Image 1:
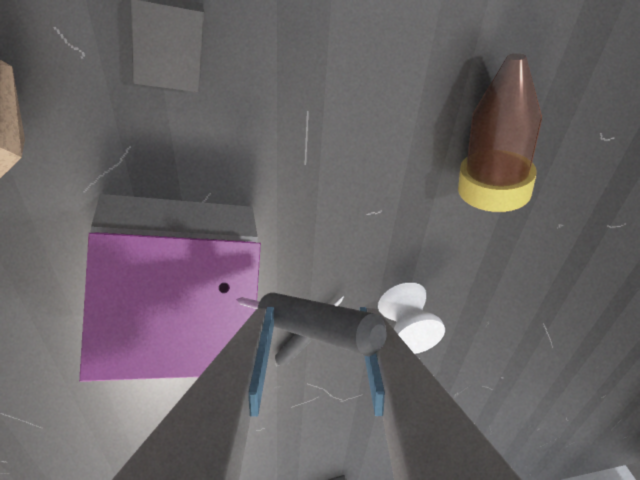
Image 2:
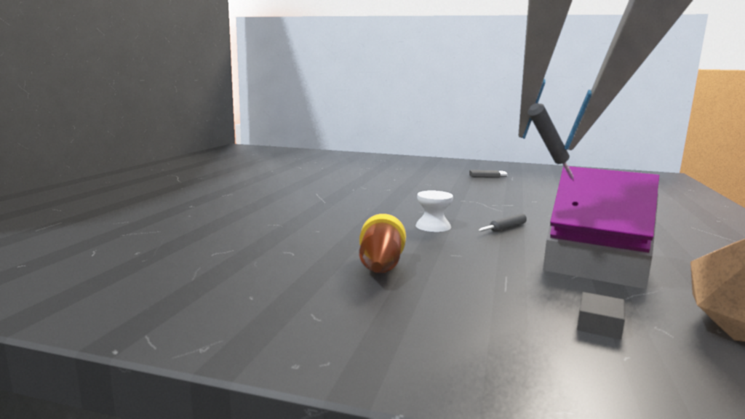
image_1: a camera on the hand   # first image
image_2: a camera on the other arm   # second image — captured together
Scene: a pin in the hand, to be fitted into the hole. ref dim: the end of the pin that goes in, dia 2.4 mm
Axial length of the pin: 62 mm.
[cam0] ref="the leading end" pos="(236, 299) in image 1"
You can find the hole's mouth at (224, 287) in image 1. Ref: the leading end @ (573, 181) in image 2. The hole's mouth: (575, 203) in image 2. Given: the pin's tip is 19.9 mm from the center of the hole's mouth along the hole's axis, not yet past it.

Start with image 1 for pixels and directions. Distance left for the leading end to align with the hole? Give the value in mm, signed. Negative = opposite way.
1.6
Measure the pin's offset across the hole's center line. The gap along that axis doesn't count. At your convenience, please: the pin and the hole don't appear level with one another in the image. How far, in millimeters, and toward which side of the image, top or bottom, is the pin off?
Toward the bottom, 1.2 mm
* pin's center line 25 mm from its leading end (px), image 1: (280, 311)
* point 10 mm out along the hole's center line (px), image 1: (227, 291)
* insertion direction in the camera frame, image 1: [-0.32, -0.03, 0.95]
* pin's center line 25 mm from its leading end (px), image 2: (558, 152)
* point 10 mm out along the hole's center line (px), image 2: (575, 193)
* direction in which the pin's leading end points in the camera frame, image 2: [0.56, 0.62, 0.55]
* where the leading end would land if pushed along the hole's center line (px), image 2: (572, 202)
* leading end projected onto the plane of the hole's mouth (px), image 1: (228, 291)
